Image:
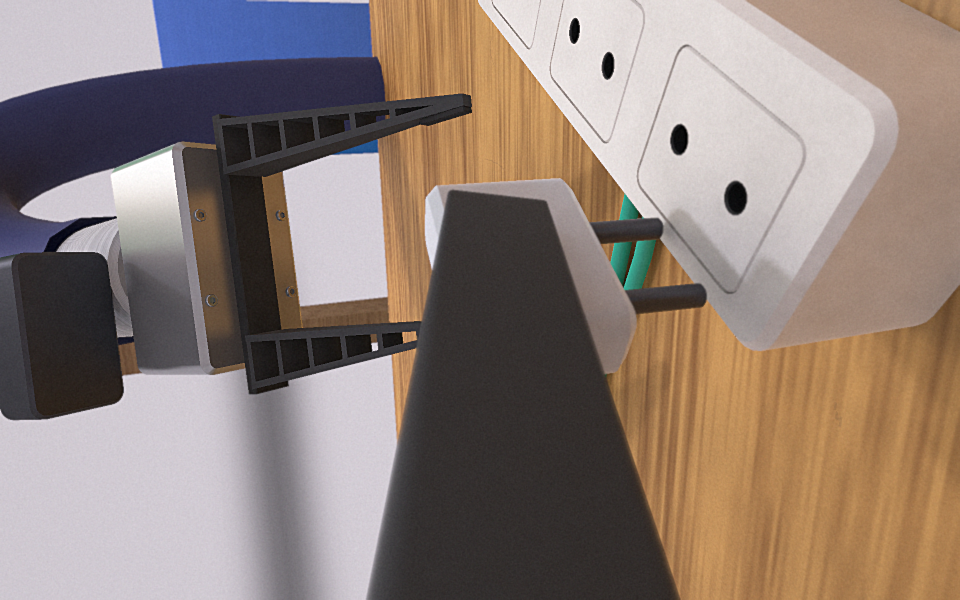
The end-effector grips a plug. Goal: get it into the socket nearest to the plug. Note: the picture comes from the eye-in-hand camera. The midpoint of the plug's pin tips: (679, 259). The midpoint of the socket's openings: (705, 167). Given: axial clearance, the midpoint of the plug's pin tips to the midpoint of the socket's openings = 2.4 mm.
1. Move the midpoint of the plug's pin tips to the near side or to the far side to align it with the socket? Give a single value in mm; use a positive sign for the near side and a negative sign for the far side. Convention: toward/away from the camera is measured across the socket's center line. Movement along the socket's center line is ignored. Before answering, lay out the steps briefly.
Tip at (679, 259), socket at (705, 167)
Gap along the axis ≈ 2.4 mm
Pushed straight in, it lands at (690, 258)
Its miss has a component of 19.8 px to the far side
Scale that way ≈ 3.41 px/mm
Offset = 19.8 / 3.41 = 5.8 mm
So: 5.8

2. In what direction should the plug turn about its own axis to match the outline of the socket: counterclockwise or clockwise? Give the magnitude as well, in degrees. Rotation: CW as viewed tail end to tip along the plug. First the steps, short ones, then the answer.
Across its tip, its midline runs from (676, 268) to (683, 251)
Matched to the socket, that would run from (676, 268) to (682, 251)
So it's rolled about 1° clockwise
So: 1° counterclockwise

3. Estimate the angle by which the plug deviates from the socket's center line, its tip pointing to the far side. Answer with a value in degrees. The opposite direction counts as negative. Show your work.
If it were straight, the plug would be seen about 56° from end-on
It's seen about 61° from end-on
Its tail end leans 61 - 56 = 5° to the far side, so its tip points to the near side
So: -5
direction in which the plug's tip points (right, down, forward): [0.98, -0.09, 0.20]
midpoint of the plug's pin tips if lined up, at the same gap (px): (694, 168)
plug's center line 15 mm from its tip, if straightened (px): (608, 267)
